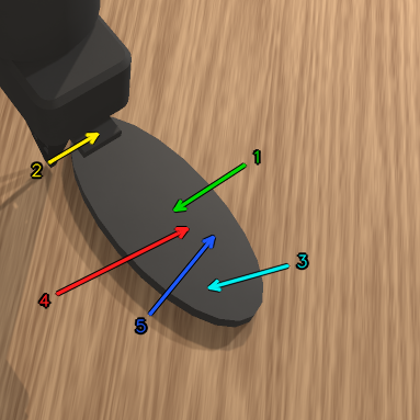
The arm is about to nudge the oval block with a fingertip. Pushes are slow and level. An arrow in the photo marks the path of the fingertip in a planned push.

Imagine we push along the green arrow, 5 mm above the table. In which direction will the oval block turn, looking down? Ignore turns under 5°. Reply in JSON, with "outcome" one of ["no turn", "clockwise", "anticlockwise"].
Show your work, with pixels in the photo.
The push goes from (244, 165) to (175, 209).
In the photo, it goes mostly left.
The center of mass is at (162, 216).
The push's line passes through the center of mass.
Pushing left, through the center of mass, slides it with almost no turn.
Answer: {"outcome": "no turn"}
